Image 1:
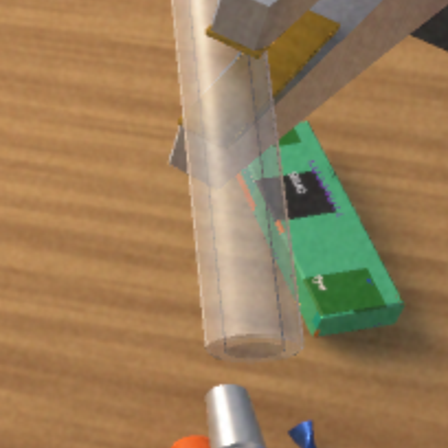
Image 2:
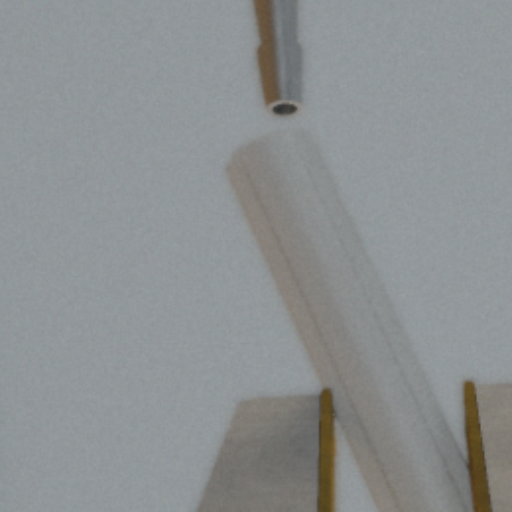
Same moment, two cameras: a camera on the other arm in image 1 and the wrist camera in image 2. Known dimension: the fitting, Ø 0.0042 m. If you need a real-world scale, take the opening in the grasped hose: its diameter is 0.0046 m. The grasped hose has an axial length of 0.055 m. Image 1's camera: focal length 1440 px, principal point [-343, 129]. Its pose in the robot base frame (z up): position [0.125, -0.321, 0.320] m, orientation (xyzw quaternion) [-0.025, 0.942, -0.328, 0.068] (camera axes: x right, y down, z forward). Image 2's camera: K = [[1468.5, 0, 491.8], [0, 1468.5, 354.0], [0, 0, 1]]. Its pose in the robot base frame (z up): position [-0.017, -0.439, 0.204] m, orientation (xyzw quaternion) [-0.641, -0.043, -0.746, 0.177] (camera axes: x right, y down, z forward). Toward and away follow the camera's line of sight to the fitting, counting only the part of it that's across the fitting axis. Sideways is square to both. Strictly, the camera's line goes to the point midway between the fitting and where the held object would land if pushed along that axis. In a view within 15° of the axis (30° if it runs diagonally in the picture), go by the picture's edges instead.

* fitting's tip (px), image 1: [227, 396]
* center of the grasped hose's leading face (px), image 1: [254, 350]
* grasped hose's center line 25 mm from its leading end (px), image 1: [224, 84]
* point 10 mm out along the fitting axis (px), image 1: [205, 296]
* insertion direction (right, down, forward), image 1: [-0.09, 0.72, -0.69]
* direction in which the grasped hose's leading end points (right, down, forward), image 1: [-0.07, 0.90, -0.42]
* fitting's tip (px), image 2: [284, 109]
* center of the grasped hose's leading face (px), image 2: [268, 152]
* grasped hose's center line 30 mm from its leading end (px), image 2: [420, 481]
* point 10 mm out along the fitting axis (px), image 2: [293, 217]
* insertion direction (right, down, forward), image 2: [-0.11, -0.95, 0.30]
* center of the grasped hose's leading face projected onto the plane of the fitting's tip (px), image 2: [264, 90]
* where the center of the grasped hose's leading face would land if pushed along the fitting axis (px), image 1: [268, 408]

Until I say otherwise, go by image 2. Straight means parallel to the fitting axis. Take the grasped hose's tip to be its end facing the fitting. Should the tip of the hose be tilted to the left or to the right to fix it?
The tip should be tilted to the right.

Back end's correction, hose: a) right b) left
b

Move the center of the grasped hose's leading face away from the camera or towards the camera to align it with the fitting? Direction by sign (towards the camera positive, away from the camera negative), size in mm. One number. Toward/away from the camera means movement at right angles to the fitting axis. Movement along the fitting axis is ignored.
-3.5

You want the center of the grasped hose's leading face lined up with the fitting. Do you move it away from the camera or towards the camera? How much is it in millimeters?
away, 3.5 mm

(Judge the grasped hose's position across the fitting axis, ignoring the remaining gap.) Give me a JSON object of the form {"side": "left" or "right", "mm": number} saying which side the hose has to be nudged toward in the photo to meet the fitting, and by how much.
{"side": "right", "mm": 1.6}

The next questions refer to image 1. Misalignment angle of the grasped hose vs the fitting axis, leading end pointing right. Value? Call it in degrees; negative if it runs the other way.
-6.0

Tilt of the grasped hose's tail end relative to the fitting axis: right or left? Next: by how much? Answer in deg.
right, 6.0°

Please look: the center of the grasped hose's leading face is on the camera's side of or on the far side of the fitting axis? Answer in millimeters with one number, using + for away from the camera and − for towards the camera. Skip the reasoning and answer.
2.6

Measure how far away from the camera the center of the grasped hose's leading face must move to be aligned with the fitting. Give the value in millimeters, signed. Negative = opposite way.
-2.6
